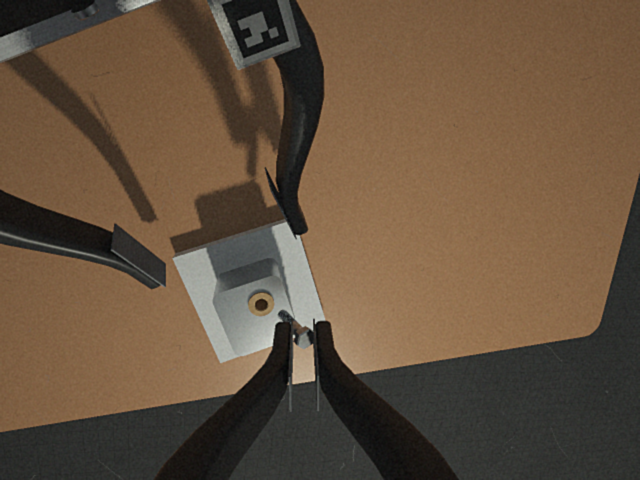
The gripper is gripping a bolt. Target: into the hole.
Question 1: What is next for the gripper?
Tilt the bolt's rear end 20° to the left and 2° nearer to the camera, pivoting on its tip. Shift the bolt 8.8 mm to the left. Then slide it straight in.
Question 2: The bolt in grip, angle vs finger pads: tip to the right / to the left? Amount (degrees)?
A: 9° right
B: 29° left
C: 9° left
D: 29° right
B
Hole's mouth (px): (261, 304)
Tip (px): (282, 314)
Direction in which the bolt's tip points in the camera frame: [-0.52, -0.27, 0.81]
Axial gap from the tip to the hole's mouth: 11.6 mm
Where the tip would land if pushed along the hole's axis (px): (279, 302)
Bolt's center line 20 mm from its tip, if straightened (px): (287, 339)
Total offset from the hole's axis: 8.8 mm
